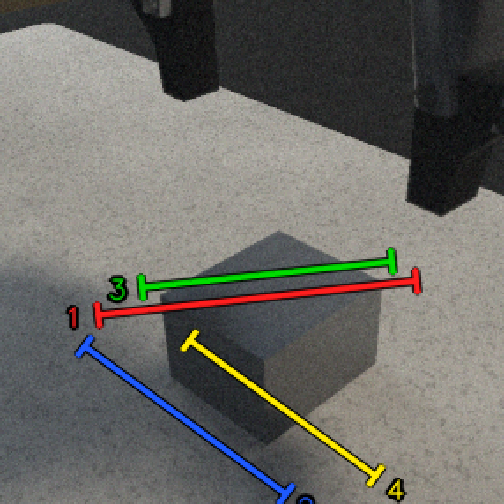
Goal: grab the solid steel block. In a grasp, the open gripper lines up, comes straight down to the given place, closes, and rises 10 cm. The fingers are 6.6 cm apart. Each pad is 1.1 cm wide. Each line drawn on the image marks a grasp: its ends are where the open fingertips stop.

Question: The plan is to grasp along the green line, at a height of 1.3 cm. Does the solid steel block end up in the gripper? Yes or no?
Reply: No
